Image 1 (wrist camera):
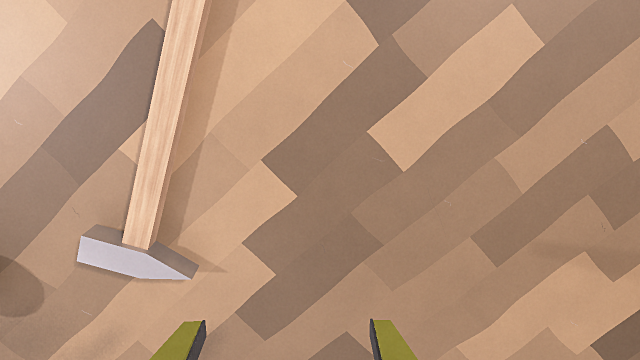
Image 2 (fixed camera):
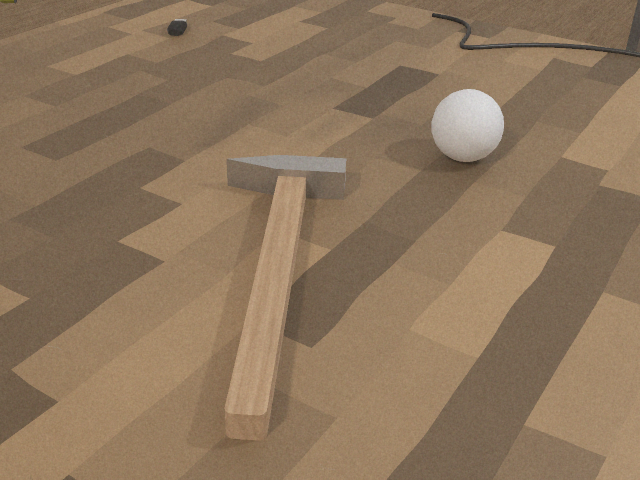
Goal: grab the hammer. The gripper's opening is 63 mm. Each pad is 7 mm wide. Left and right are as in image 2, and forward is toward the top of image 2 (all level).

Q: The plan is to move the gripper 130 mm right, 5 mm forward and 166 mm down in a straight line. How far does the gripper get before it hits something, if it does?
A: About 188 mm
